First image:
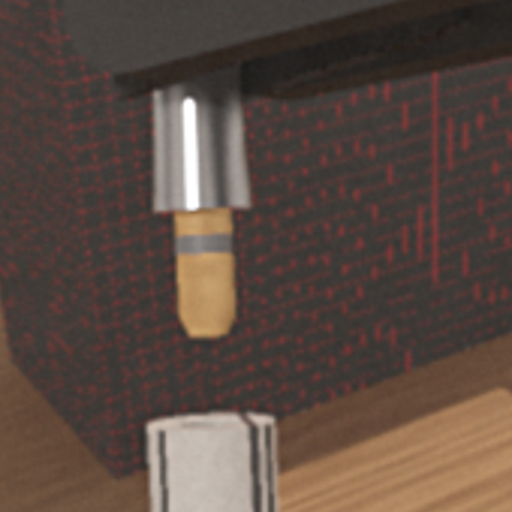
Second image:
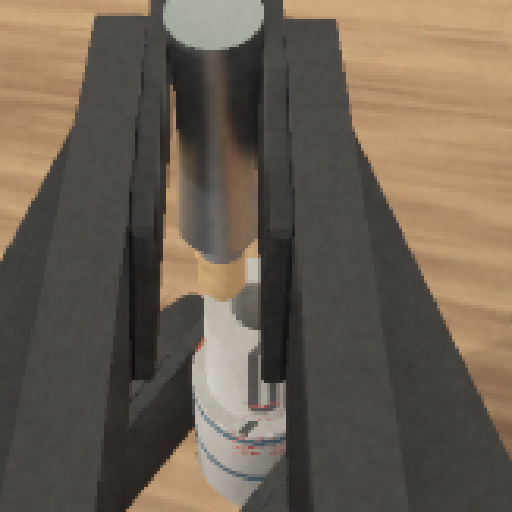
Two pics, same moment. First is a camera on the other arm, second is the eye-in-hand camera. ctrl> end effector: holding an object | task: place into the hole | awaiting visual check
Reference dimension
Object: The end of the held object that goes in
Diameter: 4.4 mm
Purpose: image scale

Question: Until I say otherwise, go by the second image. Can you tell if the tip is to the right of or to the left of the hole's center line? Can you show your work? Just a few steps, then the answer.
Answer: Tip at [222, 287], hole at [258, 304]
Gap along the axis ≈ 7.5 mm
Pushed straight in, it lands at [224, 336]
Its miss has a component of 34.4 px to the left
Scale that way ≈ 10.53 px/mm
Offset = 34.4 / 10.53 = 3.3 mm
So: Left
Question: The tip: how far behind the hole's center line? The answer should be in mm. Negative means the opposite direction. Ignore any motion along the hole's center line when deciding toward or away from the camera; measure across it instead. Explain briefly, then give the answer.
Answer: The second image: tip at [222, 287], hole at [258, 304]
The first image: tip at [208, 334], hole at [211, 422]
Let g be the gap along the axis, d the offset away from the second image's camera, and s the offset to the right in the second image
s ≈ -3.3 mm
In the second image it looks 1.5 mm out along the axis: 0.56 g + 0.83 d + 0.02 s = 1.5
In the first image it looks 6.9 mm out along the axis: 0.99 g + 0.09 d + 0.09 s = 6.9
Solving: g = 7.6 mm, d = -3.2 mm
So: -3.2
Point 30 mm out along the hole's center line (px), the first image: [194, 58]
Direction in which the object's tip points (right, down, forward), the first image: [0.05, 1.00, 0.04]
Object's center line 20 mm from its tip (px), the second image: [217, 137]
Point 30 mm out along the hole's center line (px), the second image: [256, 86]
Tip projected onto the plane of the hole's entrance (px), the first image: [212, 429]
